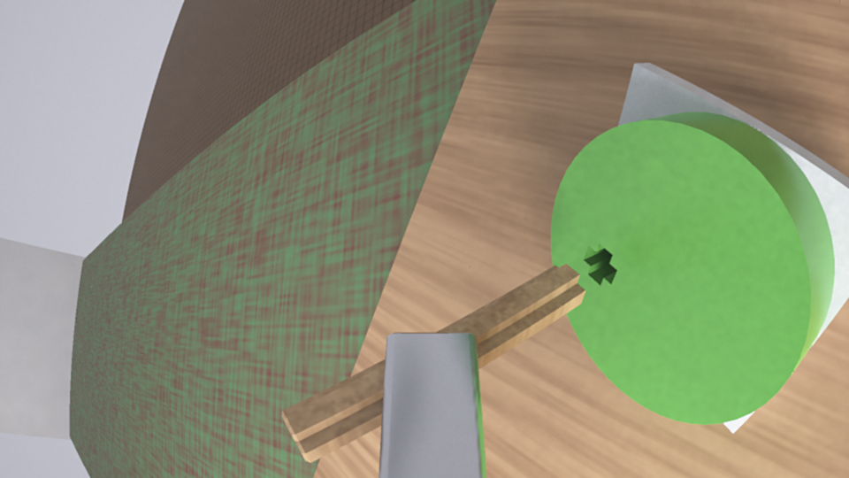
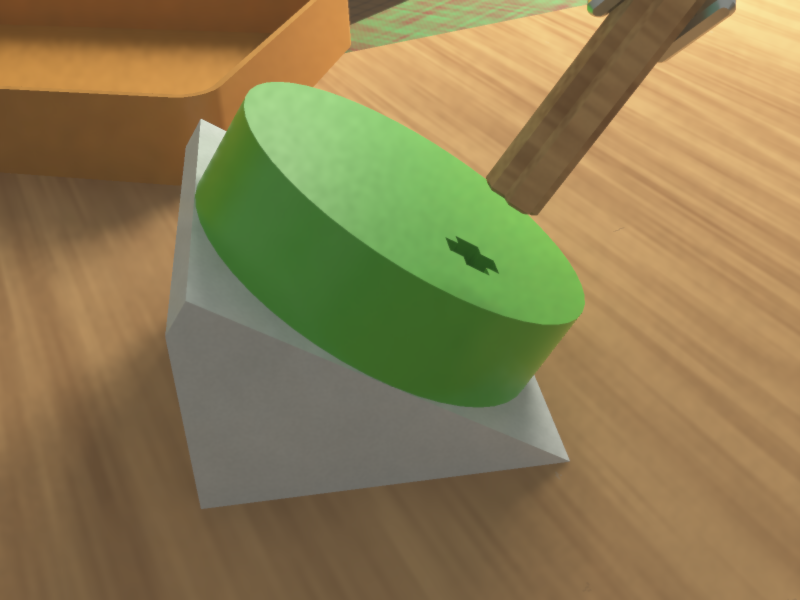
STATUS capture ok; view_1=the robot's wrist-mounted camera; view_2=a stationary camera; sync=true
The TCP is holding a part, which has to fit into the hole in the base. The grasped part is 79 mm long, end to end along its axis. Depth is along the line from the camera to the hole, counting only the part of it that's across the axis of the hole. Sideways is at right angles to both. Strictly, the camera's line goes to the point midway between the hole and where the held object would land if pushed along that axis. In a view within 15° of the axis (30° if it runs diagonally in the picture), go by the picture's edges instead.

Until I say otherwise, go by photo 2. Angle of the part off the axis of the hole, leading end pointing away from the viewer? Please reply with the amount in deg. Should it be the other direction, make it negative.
-5
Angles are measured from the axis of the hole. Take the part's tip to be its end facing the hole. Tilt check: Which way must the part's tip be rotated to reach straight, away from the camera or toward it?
The tip must be rotated 5° away from the camera.
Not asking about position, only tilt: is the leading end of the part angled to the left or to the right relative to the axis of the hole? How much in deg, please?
Left, 3°
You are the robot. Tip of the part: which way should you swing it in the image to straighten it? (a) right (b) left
a
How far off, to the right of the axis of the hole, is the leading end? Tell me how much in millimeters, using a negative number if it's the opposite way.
-0.4
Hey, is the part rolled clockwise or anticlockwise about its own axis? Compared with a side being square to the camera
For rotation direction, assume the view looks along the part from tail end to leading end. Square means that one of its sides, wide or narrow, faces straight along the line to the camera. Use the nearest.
Anticlockwise
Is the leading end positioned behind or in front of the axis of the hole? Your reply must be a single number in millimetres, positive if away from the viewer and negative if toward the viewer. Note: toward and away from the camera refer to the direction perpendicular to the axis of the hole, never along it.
0.9
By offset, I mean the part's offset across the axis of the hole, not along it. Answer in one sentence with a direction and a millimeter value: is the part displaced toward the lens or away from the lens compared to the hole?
It is displaced 0.9 mm away from the lens.
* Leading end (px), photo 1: [570, 283]
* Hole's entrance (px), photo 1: [599, 265]
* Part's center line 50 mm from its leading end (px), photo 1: [411, 376]
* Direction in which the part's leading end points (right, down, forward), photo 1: [0.83, -0.37, 0.41]
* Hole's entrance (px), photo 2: [472, 255]
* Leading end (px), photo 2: [509, 199]
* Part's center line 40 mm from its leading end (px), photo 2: [643, 24]
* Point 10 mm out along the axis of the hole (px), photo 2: [500, 215]
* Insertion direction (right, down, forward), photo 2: [-0.51, 0.76, 0.39]
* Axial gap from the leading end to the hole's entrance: 13.3 mm
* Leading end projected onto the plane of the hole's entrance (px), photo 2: [471, 253]
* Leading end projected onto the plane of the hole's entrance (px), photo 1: [602, 267]
